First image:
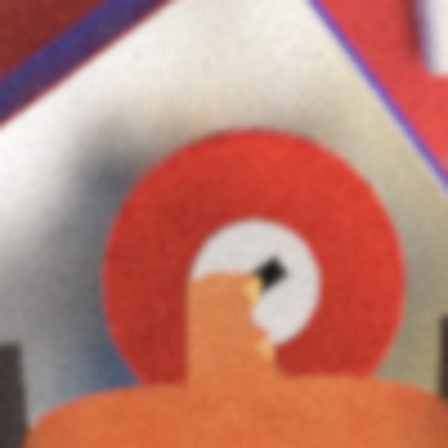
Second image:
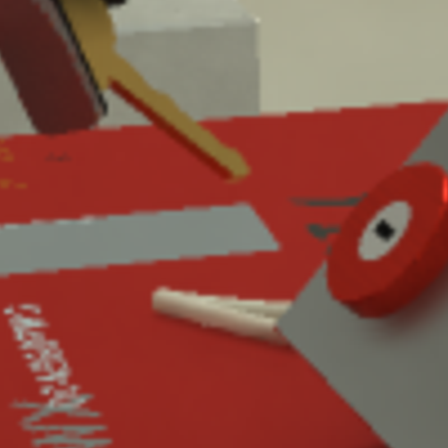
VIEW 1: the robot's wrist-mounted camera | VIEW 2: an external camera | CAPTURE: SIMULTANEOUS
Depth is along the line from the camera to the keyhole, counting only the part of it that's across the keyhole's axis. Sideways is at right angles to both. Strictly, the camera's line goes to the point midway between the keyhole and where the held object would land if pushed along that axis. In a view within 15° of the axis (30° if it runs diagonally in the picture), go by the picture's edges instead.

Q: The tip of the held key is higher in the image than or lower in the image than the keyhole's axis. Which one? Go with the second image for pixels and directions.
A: lower
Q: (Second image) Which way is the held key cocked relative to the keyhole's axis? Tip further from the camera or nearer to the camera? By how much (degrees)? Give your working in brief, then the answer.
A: Tip at x=243, y=174
30 mm back along its center line: x=119, y=76
If it were straight, that would be at x=116, y=76
The difference has a component of 2.2 px nearer to the camera
At about 2.29 px/mm, that's 2.2 / 2.29 = 1.0 mm
Its rear end leans asin(1.0 / 30) = 2° that way, so its tip points further from the camera
Final answer: further, 2°
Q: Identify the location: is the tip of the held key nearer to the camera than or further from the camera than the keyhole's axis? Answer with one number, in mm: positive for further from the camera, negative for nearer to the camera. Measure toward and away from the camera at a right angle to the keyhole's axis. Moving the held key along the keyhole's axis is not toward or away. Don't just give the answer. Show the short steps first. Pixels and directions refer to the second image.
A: The second image: tip at x=243, y=174, keyhole at x=384, y=230
The first image: tip at x=225, y=284, keyhole at x=255, y=284
Let g be the gap along the axis, d the offset away from the second image's camera, and s the offset downward in the second image
s ≈ 7.4 mm
In the second image it looks 25.1 mm out along the axis: 0.88 g + 0.48 d = 25.1
In the first image it looks -2.4 mm across the axis (right is positive): 0.92 d - 0.4 s = -2.4
Solving: g = 28.2 mm, d = 0.6 mm
Final answer: 0.6
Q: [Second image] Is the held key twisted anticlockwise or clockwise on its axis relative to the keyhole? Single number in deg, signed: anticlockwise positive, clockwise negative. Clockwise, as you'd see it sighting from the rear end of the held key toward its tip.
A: -33
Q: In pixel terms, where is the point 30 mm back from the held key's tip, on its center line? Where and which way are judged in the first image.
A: x=236, y=390
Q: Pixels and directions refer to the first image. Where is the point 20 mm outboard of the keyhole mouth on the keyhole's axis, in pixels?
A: x=268, y=333
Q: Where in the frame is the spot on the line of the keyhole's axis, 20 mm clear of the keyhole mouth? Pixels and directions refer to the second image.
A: x=305, y=168
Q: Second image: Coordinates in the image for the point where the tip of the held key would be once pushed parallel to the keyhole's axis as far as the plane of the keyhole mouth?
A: x=357, y=262
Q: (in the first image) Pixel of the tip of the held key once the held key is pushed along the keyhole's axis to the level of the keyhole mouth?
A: x=213, y=222
